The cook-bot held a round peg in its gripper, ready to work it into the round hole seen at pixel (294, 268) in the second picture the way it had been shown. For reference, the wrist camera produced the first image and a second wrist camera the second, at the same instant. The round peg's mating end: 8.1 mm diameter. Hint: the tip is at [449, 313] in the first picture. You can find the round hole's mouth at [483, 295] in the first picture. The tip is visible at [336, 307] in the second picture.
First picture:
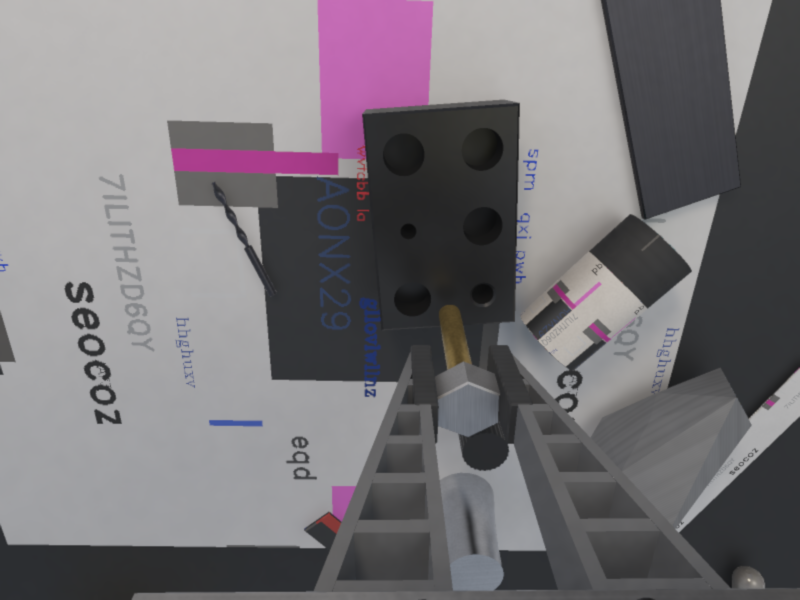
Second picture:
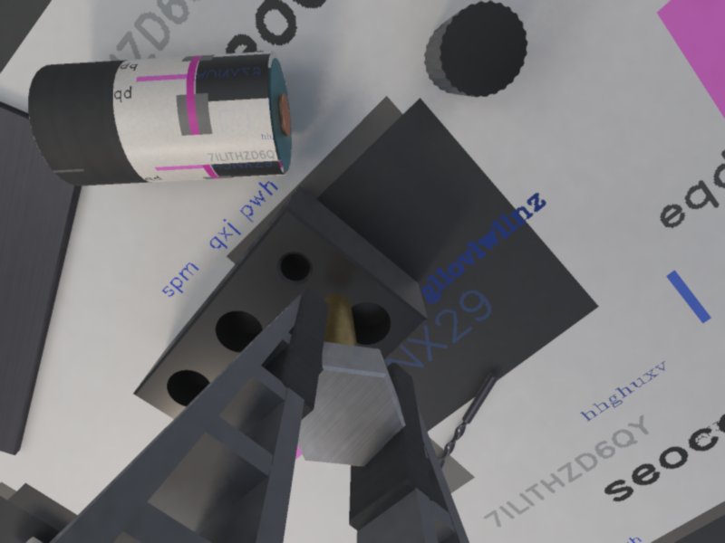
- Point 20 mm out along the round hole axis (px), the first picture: [491, 316]
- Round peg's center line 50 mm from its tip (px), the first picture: [466, 403]
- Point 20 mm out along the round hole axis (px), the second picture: [284, 297]
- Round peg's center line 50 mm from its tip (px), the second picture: [343, 408]
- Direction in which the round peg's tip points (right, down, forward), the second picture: [-0.08, -0.28, 0.96]
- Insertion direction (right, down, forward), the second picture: [0.00, -0.37, 0.93]
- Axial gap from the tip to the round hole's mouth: 10 mm
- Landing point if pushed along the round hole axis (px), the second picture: [337, 292]
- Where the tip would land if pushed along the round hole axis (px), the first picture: [446, 303]
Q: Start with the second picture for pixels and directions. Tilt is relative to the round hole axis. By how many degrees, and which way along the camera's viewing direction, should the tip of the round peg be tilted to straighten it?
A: 6° toward the camera
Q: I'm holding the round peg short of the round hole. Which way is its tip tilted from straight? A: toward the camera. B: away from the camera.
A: B
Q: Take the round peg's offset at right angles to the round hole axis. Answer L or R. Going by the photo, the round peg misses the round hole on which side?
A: R
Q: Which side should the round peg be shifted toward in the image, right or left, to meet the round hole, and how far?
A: Left, 14 mm
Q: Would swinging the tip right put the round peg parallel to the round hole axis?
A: Yes
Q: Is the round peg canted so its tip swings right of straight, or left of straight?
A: Left
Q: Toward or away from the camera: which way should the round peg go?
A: Toward the camera
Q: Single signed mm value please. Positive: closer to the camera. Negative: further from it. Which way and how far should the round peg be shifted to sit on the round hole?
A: 4
